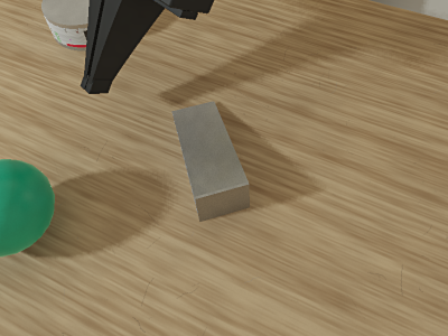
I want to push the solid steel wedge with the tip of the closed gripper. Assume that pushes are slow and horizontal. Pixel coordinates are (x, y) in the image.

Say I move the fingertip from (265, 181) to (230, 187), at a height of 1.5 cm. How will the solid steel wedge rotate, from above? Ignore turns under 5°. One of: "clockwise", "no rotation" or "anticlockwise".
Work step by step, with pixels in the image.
In the image, it goes mostly left.
The center of mass is at (211, 163).
The push's line passes below the center of mass.
Pushing left, below the center of mass, turns it clockwise.
Answer: clockwise
